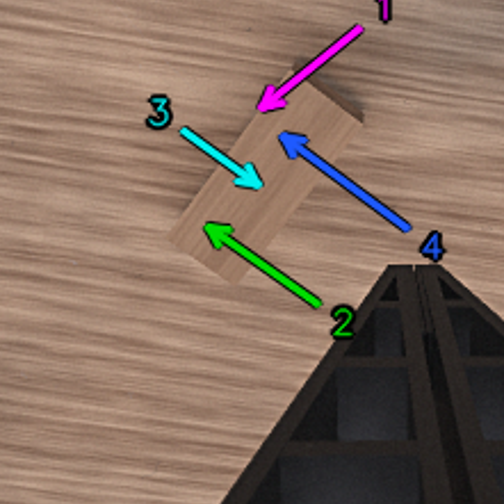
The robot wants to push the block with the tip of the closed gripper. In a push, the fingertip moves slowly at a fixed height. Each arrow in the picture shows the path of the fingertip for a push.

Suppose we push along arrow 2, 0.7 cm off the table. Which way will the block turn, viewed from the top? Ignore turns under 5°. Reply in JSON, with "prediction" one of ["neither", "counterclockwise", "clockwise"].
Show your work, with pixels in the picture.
The push goes from (317, 303) to (208, 227).
In the picture, it goes mostly left.
The center of mass is at (265, 174). Projected to the push's height, it's at (267, 170).
The push's line passes below the center of mass.
Pushing left, below the center of mass, turns it clockwise.
Answer: {"prediction": "clockwise"}
